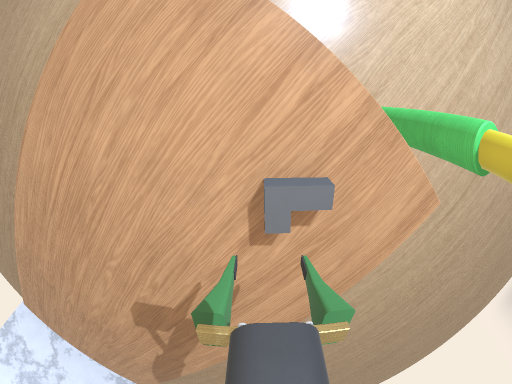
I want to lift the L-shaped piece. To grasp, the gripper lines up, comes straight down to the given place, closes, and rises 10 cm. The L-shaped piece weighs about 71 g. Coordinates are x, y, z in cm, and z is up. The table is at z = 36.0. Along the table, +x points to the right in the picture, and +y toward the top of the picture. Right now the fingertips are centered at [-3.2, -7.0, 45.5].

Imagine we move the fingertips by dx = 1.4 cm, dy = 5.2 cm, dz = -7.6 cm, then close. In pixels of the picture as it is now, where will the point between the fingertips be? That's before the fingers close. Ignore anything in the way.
[281, 171]

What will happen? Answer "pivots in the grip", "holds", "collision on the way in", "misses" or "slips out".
misses

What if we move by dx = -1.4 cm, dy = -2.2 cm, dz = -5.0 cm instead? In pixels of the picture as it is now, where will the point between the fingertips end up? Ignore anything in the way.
[253, 246]

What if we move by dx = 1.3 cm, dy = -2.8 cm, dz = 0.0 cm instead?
[282, 283]

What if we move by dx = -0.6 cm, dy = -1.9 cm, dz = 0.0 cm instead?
[261, 276]

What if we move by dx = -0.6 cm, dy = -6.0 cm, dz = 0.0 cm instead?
[261, 305]

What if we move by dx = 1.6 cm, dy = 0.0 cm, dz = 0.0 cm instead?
[289, 259]

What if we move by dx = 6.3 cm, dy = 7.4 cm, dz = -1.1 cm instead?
[354, 168]

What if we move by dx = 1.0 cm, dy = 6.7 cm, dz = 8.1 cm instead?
[313, 254]

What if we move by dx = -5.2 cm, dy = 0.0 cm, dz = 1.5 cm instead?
[202, 270]
